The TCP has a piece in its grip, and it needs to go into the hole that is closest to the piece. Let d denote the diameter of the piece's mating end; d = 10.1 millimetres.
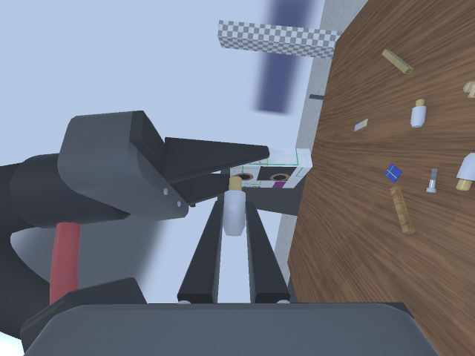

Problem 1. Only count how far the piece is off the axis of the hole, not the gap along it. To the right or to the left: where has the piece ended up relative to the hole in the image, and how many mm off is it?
To the left, 6.8 mm
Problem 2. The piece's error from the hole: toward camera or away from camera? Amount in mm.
Toward camera, 5.1 mm.
